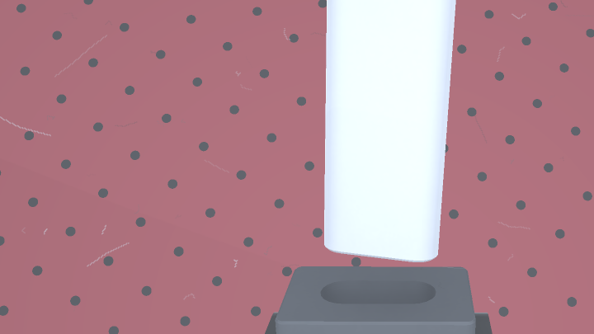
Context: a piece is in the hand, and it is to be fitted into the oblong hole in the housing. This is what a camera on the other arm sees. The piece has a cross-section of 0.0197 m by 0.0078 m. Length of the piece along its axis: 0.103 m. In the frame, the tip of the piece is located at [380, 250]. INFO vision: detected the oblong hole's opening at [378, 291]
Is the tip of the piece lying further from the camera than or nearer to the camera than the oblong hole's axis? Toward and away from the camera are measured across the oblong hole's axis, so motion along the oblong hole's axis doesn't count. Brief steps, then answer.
Tip at [380, 250], oblong hole at [378, 291]
Gap along the axis ≈ 9.5 mm
Pushed straight in, it lands at [381, 299]
Its miss has a component of 8.1 px nearer to the camera
Scale that way ≈ 2.68 px/mm
Offset = 8.1 / 2.68 = 3.0 mm
=> Nearer
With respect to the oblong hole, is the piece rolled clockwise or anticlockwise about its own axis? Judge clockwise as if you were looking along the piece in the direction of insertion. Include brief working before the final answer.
Across its tip, its midline runs from [328, 244] to [433, 257]
Matched to the oblong hole, that would run from [326, 248] to [434, 253]
So it's rolled about 11° clockwise
=> Clockwise
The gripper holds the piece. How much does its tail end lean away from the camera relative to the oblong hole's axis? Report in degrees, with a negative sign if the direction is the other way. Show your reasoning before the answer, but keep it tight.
If it were straight, the piece would be seen about 66° from end-on
It's seen about 70° from end-on
Its tail end leans 70 - 66 = 4° further from the camera, so its tip points nearer to the camera
=> 4
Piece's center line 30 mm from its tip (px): [388, 70]
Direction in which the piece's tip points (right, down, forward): [-0.05, 0.95, 0.32]
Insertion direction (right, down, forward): [0.00, 0.92, 0.39]
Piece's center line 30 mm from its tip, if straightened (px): [377, 71]
